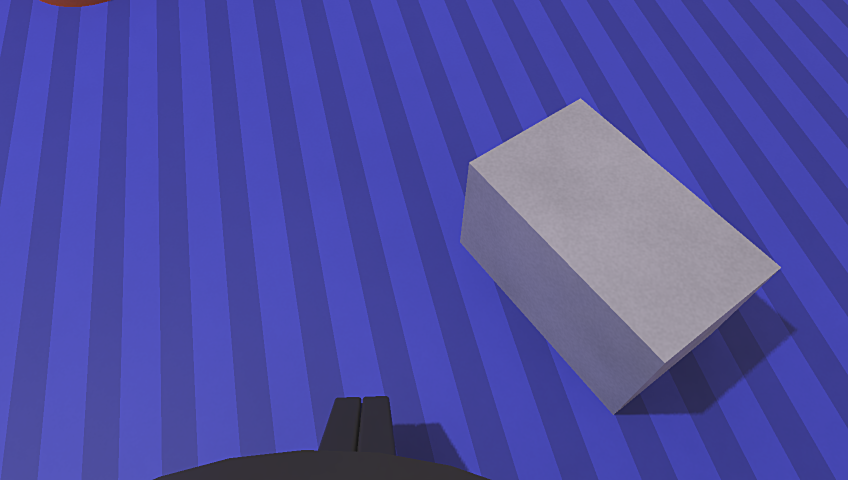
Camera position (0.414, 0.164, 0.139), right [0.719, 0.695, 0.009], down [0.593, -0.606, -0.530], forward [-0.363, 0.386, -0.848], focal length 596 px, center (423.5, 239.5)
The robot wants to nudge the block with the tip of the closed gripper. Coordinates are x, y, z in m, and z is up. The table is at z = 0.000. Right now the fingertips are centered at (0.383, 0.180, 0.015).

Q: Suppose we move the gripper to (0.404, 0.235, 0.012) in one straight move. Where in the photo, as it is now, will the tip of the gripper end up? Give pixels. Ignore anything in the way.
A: (601, 318)

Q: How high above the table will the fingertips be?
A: 0.012 m

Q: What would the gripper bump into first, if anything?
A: The block
